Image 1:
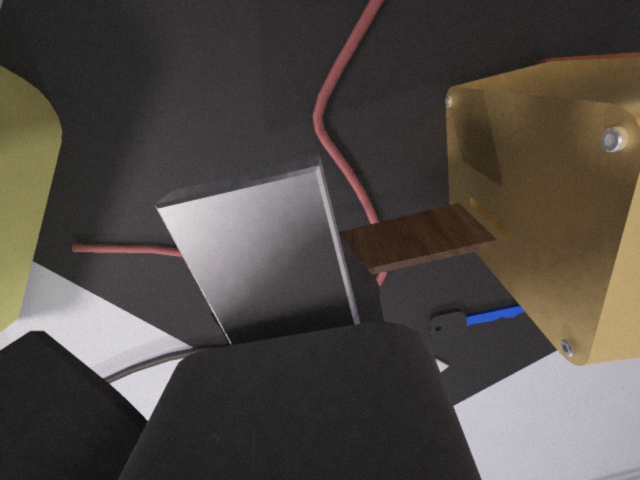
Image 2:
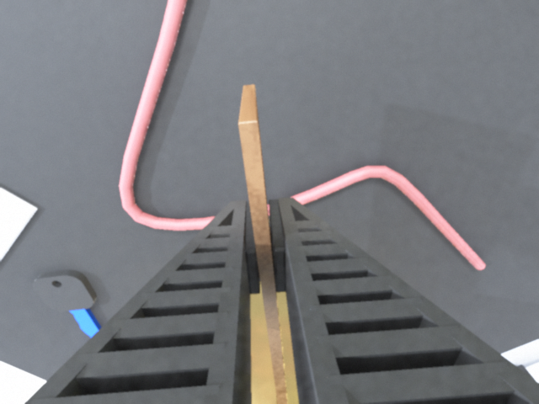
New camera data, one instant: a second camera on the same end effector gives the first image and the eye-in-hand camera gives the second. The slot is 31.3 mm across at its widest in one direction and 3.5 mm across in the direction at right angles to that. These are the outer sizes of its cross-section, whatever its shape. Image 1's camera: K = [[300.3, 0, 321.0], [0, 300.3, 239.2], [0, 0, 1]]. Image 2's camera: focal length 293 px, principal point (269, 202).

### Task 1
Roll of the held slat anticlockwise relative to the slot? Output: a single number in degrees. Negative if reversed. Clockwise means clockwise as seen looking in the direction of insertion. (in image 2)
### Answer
0
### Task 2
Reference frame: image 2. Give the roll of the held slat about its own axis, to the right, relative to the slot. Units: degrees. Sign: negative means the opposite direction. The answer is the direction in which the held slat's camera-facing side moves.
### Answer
0
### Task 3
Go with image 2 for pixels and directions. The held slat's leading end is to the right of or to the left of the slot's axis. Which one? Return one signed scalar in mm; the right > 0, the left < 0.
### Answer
0.1
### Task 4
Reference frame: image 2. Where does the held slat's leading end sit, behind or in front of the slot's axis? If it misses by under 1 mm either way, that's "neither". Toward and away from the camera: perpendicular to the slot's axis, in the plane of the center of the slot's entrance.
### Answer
in front
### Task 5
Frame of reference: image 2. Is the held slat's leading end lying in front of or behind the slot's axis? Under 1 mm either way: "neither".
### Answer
in front
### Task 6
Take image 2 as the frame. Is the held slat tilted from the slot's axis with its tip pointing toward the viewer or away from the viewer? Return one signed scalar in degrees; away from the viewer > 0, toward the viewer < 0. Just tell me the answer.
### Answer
0
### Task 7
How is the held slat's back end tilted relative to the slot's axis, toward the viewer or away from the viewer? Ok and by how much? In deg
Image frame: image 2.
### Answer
0 degrees
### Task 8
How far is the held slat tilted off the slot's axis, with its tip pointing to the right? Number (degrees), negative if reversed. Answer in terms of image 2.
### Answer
2
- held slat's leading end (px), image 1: (476, 221)
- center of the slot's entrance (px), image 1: (488, 217)
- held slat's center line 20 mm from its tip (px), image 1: (419, 235)
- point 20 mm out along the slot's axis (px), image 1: (432, 228)
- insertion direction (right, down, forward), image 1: [0.97, -0.20, -0.13]
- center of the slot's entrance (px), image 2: (279, 366)
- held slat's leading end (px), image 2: (279, 362)
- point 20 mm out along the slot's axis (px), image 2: (277, 330)
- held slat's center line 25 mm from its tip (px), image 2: (273, 313)
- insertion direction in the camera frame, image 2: [0.04, 0.86, 0.51]
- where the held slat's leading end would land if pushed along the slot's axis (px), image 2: (279, 371)
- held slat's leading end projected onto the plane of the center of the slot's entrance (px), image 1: (490, 218)
